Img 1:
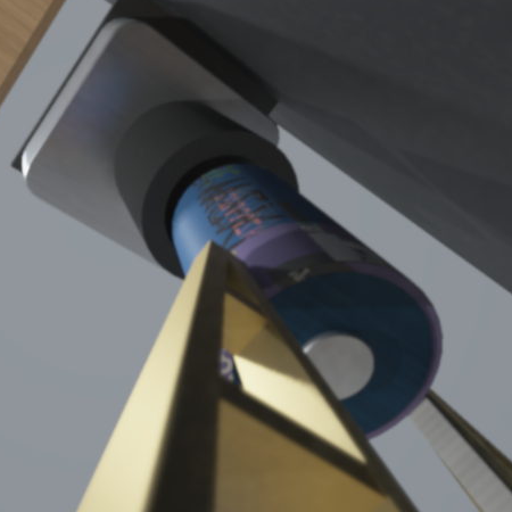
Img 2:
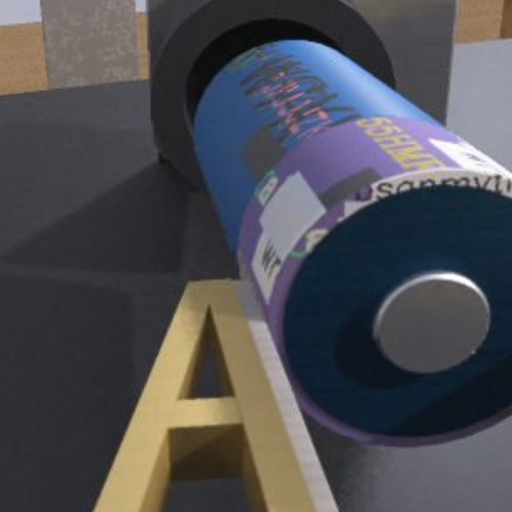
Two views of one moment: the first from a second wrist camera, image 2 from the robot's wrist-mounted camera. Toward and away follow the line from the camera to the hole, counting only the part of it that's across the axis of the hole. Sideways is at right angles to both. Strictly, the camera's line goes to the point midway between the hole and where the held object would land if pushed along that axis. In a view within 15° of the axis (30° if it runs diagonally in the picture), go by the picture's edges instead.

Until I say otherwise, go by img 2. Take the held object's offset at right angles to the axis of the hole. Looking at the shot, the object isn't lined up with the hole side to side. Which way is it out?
Right

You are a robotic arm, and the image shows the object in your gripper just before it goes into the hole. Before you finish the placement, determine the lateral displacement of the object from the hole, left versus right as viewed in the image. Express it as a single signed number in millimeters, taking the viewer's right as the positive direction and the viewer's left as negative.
+1.9 mm
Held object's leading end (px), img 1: [236, 225]
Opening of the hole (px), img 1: [222, 212]
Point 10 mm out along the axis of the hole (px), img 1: [235, 226]
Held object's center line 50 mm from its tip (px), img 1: [305, 325]
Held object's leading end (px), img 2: [284, 130]
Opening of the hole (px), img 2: [269, 103]
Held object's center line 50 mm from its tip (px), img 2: [388, 266]
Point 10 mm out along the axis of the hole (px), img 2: [272, 120]
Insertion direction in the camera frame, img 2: [0.16, -0.35, 0.92]
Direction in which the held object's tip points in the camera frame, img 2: [-0.01, -0.32, 0.95]
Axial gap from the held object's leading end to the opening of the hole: 13.3 mm
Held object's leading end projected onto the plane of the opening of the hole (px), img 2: [280, 106]
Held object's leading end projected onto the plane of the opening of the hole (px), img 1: [218, 207]
